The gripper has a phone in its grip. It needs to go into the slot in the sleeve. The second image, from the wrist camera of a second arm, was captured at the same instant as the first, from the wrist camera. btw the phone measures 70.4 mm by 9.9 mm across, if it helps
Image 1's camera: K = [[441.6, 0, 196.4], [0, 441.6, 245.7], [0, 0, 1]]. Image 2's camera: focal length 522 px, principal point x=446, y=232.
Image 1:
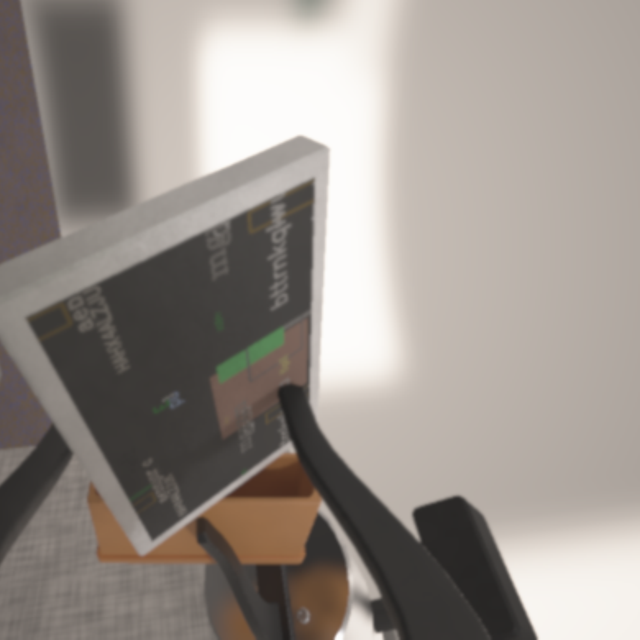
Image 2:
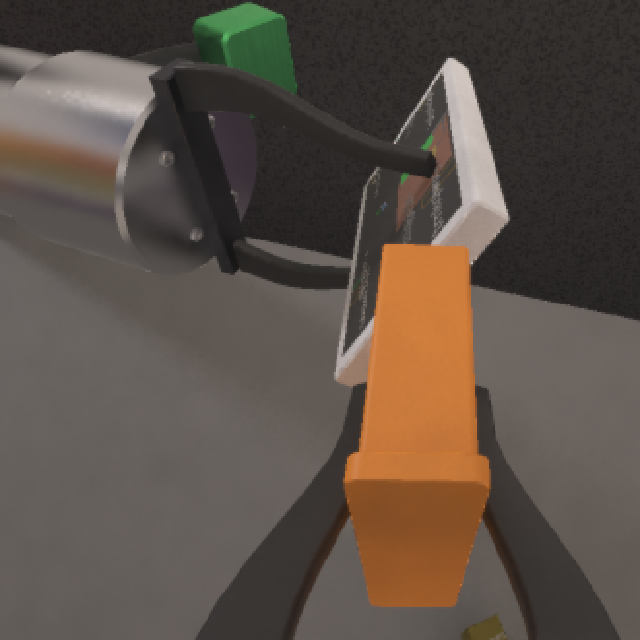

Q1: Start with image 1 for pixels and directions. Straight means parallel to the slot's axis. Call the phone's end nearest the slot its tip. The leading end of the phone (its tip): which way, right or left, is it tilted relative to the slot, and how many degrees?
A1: Right, 9.1°
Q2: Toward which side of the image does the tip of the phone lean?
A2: Right
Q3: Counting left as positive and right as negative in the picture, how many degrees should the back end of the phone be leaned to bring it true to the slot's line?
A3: -9.1°
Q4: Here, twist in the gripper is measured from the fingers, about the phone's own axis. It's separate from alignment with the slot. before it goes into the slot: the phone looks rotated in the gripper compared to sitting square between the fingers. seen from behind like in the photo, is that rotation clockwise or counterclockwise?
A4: counterclockwise
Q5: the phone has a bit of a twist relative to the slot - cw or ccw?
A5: ccw
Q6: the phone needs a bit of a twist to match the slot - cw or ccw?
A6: cw
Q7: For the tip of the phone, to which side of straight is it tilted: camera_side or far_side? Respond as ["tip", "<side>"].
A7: ["tip", "far_side"]
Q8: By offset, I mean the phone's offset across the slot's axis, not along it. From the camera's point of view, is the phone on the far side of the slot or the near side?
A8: The near side
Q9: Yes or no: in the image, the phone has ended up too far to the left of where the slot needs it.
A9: No
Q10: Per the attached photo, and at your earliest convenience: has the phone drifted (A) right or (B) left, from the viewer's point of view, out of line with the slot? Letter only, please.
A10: A
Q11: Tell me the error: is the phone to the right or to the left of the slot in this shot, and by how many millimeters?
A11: To the right, 8.2 millimeters
